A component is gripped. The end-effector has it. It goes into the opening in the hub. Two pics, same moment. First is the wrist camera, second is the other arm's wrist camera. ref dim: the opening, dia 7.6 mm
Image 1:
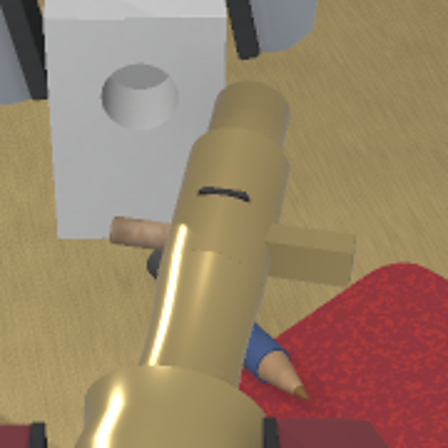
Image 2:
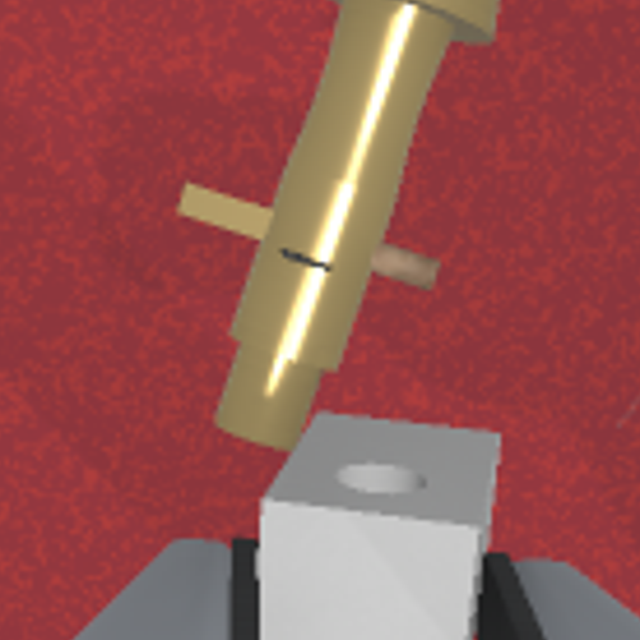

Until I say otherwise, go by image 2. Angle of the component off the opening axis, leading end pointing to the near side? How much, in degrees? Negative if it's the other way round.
+11

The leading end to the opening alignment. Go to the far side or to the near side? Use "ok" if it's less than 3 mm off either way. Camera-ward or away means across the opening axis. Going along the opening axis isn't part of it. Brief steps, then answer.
Image 2: leading end at x=254, y=436, opening at x=380, y=478
Image 1: leading end at x=253, y=107, opening at x=139, y=97
Let g be the gap along the axis, d the offset away from image 2's camera, and s the offset to the right in image 2
s ≈ -10.9 mm
In image 2 it looks 2.6 mm out along the axis: 0.95 g + 0.32 d + 0.01 s = 2.6
In image 1 it looks 1.0 mm out along the axis: 0.53 g + 0.84 d + 0.13 s = 1.0
Solving: g = 2.4 mm, d = 1.4 mm
=> ok

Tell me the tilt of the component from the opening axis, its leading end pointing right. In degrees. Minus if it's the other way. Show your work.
Leading end at x=254, y=436
30 mm back along its center line: x=371, y=95
If it were straight, that would be at x=277, y=76
The difference has a component of 93.8 px right
At about 12.46 px/mm, that's 93.8 / 12.46 = 7.5 mm
Its rear end leans asin(7.5 / 30) = 14° that way, so its leading end points left
=> -14
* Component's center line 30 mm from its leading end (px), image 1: x=193, y=354
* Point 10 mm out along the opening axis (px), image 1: x=140, y=155
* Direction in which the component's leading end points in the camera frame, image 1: [0.19, -0.79, 0.59]
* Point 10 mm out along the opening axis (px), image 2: x=391, y=364
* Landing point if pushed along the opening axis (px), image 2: x=252, y=463
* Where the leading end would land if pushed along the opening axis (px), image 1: x=251, y=93

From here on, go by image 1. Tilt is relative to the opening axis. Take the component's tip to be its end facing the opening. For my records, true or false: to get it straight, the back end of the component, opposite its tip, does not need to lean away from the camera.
True

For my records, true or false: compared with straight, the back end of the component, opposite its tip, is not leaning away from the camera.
False
